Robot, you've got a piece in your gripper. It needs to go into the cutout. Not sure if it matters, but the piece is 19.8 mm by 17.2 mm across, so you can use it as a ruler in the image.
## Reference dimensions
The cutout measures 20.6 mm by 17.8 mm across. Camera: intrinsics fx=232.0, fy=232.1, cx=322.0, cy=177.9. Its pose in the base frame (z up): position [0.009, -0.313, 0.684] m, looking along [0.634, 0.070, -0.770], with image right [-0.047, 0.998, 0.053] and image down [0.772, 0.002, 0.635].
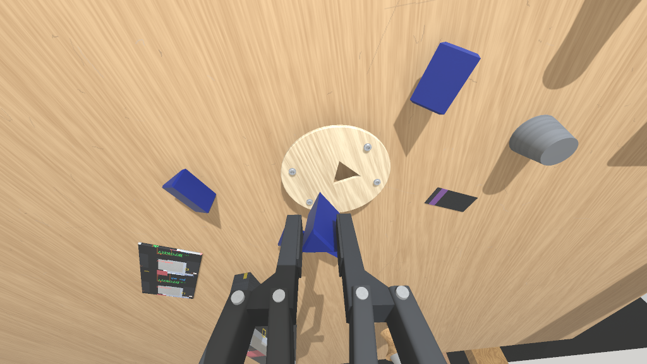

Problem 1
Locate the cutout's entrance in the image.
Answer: [344, 174]
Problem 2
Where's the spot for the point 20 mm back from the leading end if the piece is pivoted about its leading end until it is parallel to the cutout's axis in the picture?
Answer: [324, 232]
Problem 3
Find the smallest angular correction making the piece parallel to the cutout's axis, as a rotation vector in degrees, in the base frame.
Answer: [-9, 5, 0]
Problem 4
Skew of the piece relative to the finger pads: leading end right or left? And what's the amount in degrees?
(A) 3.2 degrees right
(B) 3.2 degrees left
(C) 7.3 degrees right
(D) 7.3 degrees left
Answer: C
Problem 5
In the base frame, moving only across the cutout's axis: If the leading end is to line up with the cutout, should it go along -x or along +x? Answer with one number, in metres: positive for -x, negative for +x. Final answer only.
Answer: 0.0045
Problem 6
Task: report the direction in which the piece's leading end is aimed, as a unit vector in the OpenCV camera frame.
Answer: [0.10, -0.56, 0.82]
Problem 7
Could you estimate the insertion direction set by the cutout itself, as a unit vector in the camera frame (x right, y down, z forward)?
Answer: [-0.05, -0.64, 0.77]
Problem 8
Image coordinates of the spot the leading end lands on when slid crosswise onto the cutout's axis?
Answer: [349, 200]
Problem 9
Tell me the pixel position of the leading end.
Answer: [322, 205]
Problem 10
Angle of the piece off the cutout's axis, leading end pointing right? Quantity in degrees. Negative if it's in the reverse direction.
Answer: 8.0
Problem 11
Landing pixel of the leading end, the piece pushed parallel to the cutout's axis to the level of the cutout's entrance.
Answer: [320, 179]
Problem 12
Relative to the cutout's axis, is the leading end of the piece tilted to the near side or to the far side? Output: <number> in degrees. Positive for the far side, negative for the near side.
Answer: 6.4
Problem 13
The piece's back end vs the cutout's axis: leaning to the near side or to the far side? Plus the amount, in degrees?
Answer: 6.4 degrees to the near side
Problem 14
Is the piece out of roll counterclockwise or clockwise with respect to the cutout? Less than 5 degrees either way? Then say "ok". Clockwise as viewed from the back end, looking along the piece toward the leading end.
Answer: clockwise
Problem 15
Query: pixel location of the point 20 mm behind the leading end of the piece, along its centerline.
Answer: [319, 229]
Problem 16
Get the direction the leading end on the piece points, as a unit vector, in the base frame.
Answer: [0.08, 0.16, -0.98]
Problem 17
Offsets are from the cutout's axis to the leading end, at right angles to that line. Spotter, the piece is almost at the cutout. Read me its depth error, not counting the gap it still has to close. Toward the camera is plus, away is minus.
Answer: -1.6 mm
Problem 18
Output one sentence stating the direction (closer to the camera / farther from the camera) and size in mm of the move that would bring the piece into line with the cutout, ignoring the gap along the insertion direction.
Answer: Move it 1.6 mm closer to the camera.
